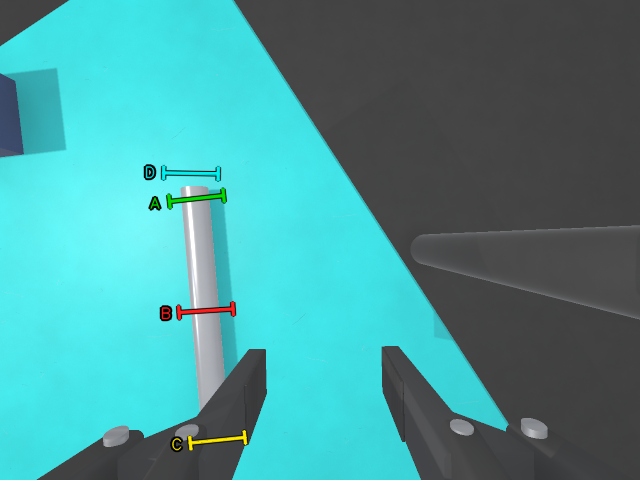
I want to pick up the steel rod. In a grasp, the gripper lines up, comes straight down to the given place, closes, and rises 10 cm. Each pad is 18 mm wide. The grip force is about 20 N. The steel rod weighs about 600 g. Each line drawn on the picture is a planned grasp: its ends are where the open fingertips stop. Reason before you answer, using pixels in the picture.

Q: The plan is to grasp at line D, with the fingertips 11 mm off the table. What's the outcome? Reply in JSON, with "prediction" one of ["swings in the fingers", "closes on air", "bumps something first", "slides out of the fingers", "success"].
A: Open fingertips: (163, 172) and (218, 173)
Way in: clear.
Between the pads: nothing. They close 2 mm to the side of it.
Answer: {"prediction": "closes on air"}
